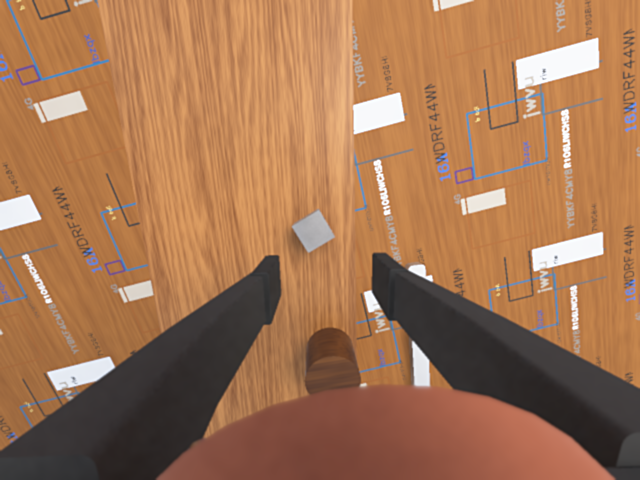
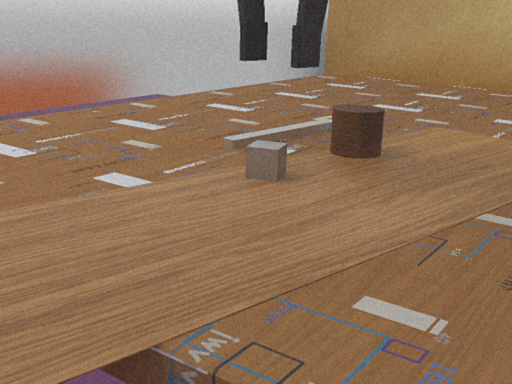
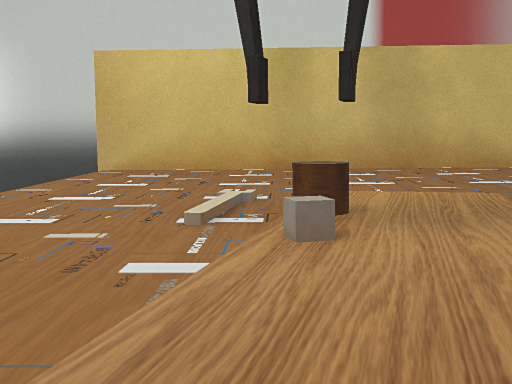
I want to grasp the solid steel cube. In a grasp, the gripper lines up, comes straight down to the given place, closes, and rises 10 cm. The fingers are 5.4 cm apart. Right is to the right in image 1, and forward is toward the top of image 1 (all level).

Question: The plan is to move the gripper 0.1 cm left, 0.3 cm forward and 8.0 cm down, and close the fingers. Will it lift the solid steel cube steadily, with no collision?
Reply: Yes.
